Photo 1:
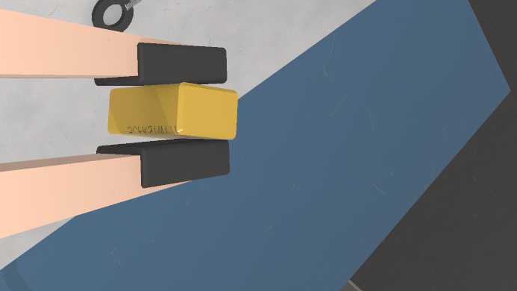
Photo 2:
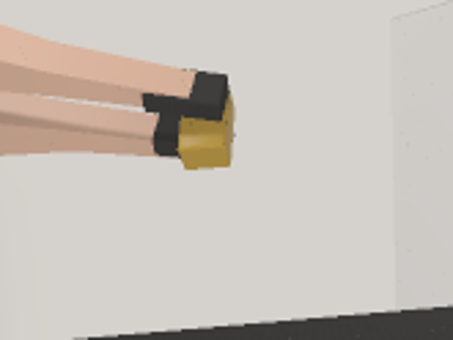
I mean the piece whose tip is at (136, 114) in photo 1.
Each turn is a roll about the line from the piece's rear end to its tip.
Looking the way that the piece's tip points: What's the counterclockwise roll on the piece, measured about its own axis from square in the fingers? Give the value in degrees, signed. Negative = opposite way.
-7

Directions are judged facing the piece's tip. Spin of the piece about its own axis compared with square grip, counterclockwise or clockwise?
counterclockwise
